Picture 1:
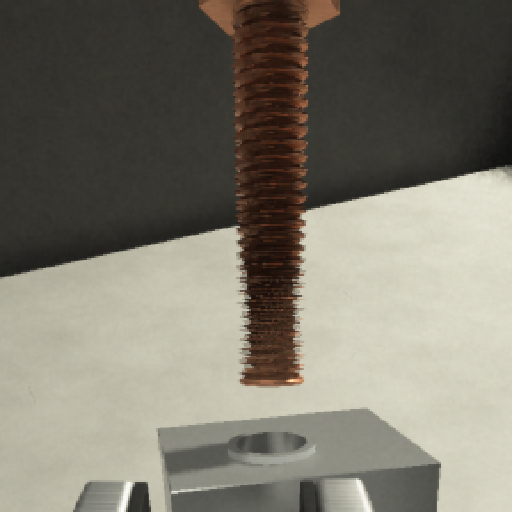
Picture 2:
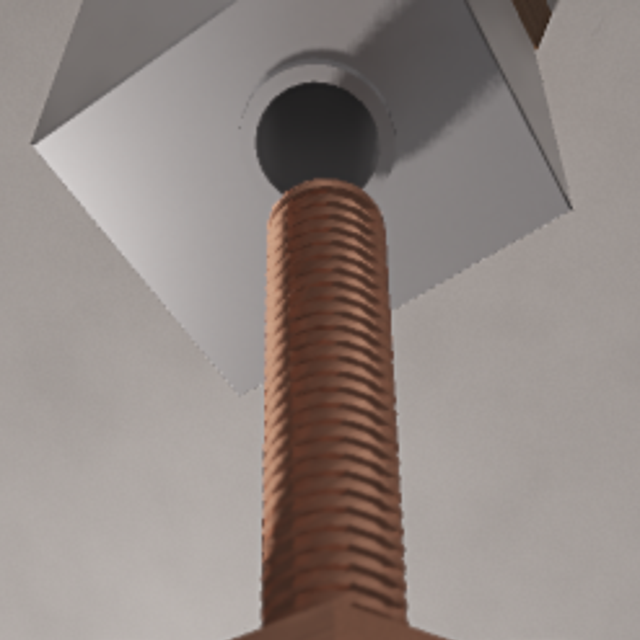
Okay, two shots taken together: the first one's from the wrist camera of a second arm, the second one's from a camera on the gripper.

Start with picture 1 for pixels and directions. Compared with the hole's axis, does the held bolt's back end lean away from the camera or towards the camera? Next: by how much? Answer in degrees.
away, 8°
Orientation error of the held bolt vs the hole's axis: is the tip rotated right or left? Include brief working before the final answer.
Tip at (271, 383)
50 mm back along its center line: (270, 144)
If it were straight, that would be at (263, 138)
The difference has a component of 7.6 px right
At about 4.8 px/mm, that's 7.6 / 4.8 = 1.6 mm
Its back end leans asin(1.6 / 50) = 2° that way, so its tip points left
Answer: left
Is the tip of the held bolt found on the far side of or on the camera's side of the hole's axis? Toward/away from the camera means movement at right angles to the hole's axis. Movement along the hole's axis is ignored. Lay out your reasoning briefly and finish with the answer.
Picture 1: tip at (271, 383), hole at (271, 442)
Picture 2: tip at (327, 229), hole at (317, 146)
Let g be the gap along the axis, d the offset away from picture 1's camera, and s the offset to the right in picture 1
s ≈ 0.6 mm
In picture 1 it looks 13.7 mm out along the axis: 0.95 g + 0.31 d = 13.7
In picture 2 it looks 9.8 mm out along the axis: 0.41 g + 0.83 d + 0.37 s = 9.8
Solving: g = 12.7 mm, d = 5.3 mm
Answer: far side
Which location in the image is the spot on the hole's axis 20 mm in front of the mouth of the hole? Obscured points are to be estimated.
(268, 356)
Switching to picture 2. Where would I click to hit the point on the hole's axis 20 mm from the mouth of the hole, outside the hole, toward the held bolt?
(315, 218)
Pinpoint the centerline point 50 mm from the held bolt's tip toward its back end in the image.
(332, 511)
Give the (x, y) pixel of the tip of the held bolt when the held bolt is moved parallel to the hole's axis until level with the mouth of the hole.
(328, 184)
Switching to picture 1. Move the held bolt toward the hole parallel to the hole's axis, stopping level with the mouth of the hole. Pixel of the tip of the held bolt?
(273, 435)
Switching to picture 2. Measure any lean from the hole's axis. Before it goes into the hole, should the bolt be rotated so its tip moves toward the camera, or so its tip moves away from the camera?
It should be rotated so its tip moves away from the camera.
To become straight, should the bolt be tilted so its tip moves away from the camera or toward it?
It should be tilted so its tip moves away from the camera.
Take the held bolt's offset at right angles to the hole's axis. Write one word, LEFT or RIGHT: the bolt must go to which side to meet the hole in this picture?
LEFT
